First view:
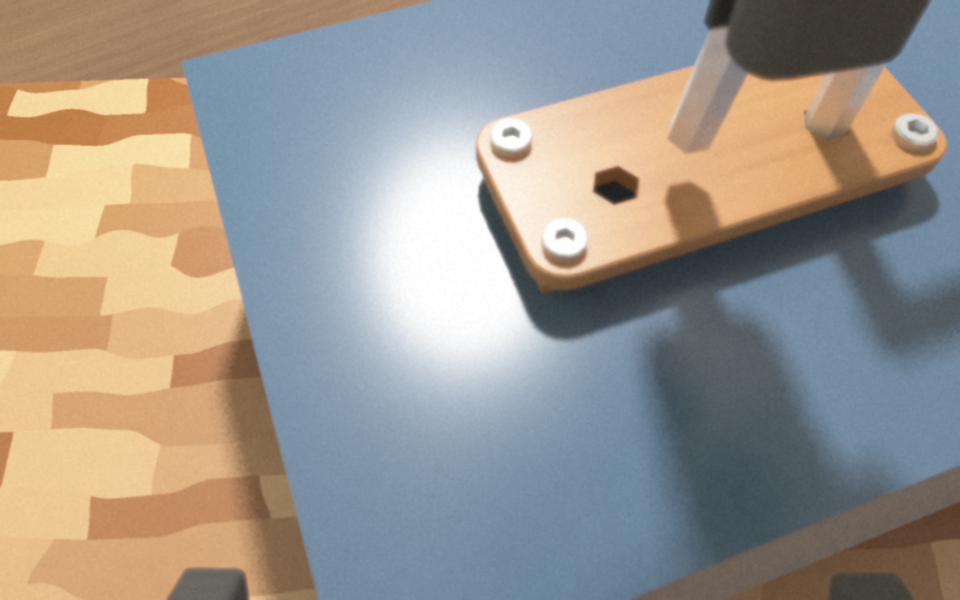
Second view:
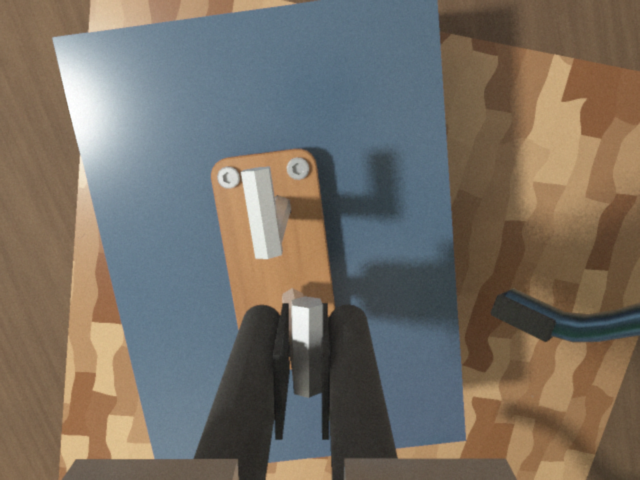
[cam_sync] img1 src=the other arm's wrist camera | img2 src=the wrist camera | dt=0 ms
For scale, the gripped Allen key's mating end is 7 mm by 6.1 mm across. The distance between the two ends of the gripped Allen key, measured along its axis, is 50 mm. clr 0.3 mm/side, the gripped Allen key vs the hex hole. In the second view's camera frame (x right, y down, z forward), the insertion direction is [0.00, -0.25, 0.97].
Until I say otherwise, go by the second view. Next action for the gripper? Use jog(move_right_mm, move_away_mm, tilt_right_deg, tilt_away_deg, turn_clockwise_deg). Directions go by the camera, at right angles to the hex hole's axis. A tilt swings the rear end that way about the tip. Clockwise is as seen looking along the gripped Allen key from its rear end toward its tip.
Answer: jog(1.9, 9.9, -7, 2, -7)
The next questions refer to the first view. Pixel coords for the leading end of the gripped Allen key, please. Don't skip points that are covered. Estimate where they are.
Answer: (689, 136)
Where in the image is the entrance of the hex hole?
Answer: (616, 185)
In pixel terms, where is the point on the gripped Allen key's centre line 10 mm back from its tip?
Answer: (710, 90)
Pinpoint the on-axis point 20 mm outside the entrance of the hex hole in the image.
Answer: (639, 85)
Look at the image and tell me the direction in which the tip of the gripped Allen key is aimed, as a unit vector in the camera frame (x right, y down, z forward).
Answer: [-0.04, 0.42, 0.91]
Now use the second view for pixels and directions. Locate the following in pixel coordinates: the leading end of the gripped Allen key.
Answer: (292, 298)
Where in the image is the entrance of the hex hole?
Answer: (296, 320)
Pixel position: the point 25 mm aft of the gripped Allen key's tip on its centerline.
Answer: (299, 332)
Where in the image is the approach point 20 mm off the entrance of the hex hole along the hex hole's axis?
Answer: (293, 348)
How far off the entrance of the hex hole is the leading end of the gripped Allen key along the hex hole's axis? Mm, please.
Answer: 7 mm
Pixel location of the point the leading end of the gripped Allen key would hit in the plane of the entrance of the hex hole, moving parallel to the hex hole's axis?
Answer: (293, 290)
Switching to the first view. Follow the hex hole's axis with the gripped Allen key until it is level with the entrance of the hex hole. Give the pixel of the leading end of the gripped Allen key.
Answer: (678, 169)
